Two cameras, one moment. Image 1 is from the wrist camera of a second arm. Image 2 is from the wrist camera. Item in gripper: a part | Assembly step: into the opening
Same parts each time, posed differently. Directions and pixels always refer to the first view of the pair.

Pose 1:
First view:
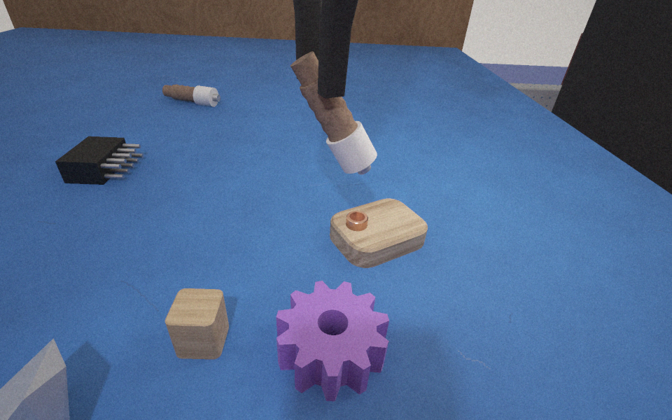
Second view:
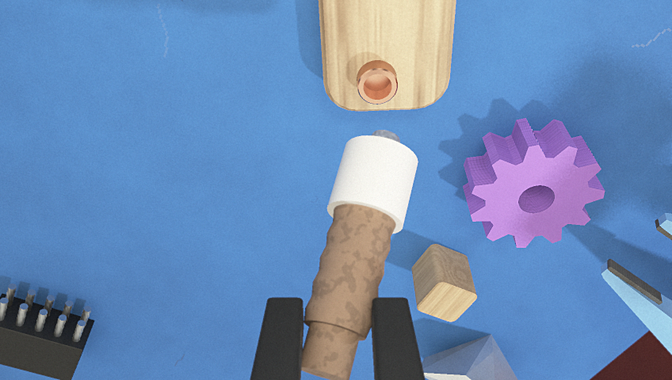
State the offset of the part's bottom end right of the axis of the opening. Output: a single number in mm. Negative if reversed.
+1
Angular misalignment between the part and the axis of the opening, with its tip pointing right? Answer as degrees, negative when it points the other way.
+31.5
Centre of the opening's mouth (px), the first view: (357, 216)

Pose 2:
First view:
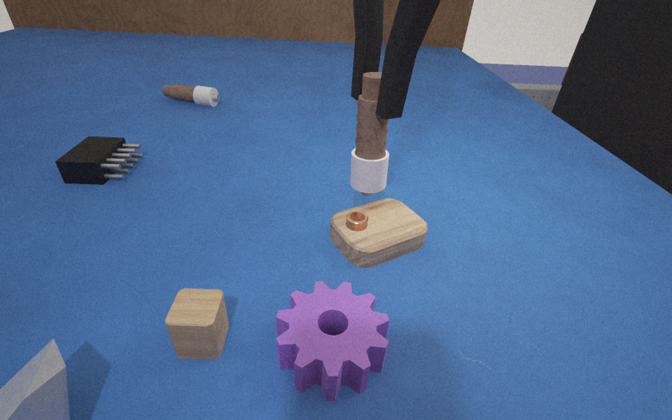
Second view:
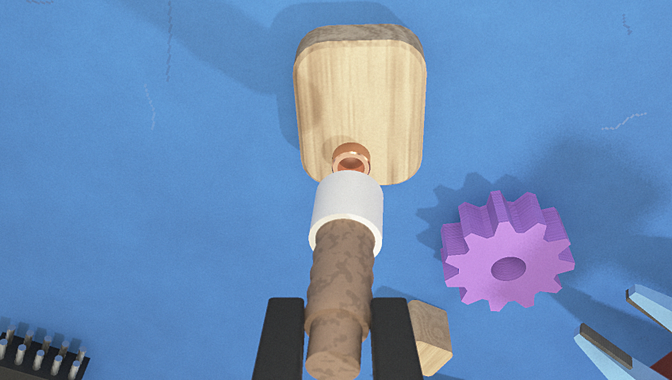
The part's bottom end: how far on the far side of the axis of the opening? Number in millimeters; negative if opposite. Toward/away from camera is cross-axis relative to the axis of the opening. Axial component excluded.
+3
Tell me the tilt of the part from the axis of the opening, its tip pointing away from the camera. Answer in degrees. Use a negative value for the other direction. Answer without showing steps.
-1.5
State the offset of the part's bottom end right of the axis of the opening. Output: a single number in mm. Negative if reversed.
+4
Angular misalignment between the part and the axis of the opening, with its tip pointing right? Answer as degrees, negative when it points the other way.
+2.3
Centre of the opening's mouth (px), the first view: (357, 216)

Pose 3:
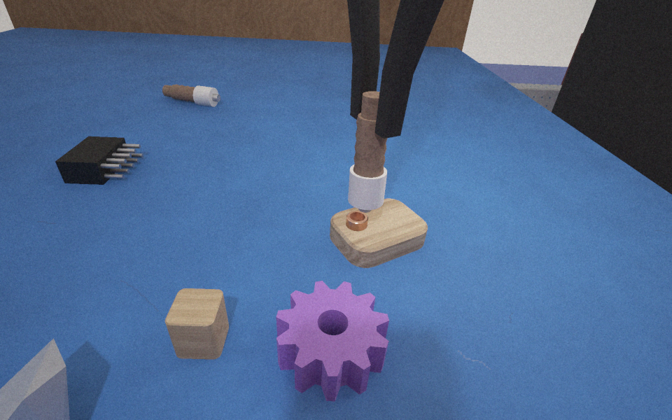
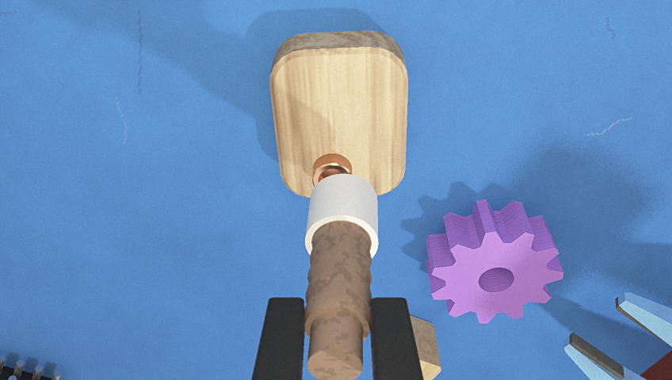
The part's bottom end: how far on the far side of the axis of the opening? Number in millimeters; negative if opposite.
-2
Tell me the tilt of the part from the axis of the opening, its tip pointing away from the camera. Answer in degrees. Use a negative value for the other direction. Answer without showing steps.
-2.0
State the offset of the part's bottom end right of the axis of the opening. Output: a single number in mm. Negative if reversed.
+4
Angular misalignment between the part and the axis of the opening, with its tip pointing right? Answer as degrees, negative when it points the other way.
+1.3
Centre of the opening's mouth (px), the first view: (357, 216)
